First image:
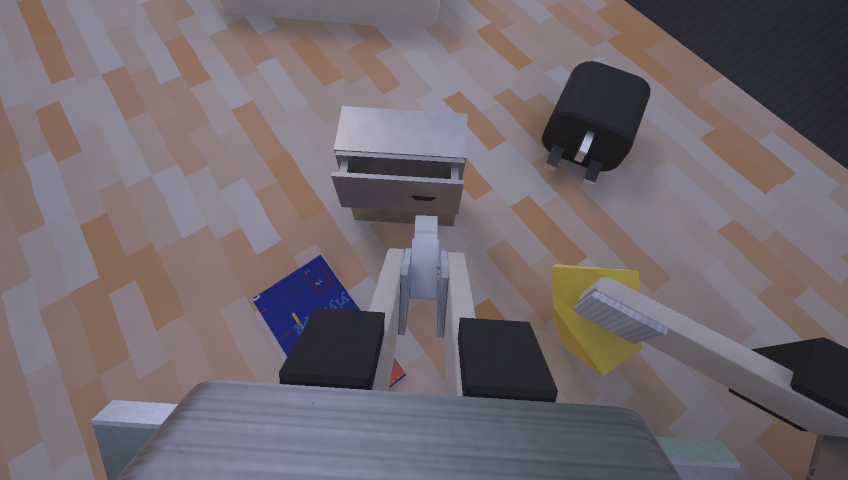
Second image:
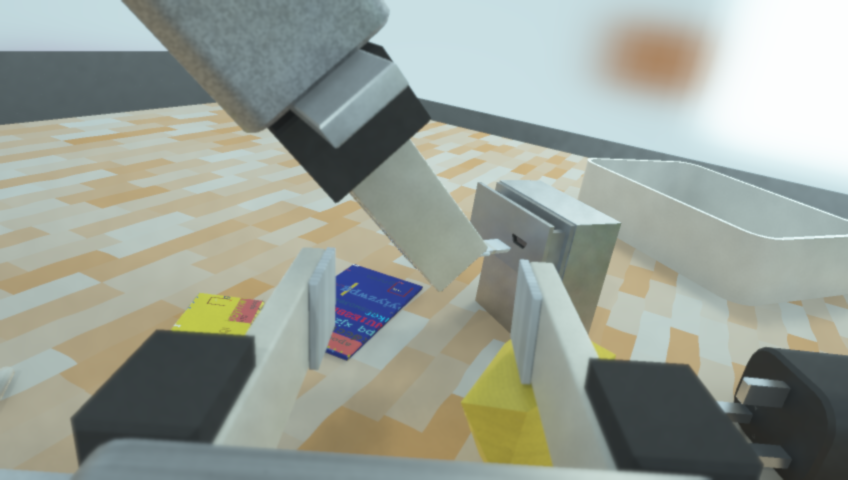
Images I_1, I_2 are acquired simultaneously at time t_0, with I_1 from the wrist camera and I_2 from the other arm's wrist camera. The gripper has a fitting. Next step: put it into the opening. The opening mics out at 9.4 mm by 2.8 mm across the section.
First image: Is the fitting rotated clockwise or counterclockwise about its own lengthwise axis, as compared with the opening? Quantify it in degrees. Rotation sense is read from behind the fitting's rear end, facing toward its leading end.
0 deg
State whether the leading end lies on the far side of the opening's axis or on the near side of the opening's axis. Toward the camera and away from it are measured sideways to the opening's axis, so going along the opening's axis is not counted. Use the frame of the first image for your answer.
far side
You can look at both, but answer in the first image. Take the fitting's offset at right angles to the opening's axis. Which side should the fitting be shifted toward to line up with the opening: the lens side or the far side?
the lens side
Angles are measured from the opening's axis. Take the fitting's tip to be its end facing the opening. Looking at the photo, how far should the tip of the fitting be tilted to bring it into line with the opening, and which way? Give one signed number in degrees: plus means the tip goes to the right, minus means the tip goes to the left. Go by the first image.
2°
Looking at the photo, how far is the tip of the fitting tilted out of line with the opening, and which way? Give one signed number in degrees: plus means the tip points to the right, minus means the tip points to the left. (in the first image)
-2°
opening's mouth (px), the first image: [423, 198]
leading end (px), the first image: [426, 216]
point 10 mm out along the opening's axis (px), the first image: [421, 219]
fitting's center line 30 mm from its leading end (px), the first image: [424, 287]
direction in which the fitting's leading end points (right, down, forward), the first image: [0.03, -0.92, 0.39]
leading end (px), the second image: [503, 246]
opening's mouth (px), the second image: [518, 241]
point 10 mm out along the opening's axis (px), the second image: [497, 243]
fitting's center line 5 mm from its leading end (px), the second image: [493, 247]
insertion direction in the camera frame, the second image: [0.89, -0.04, 0.46]
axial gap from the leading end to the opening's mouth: 8.3 mm
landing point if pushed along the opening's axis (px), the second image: [521, 245]
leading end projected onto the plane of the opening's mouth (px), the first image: [427, 199]
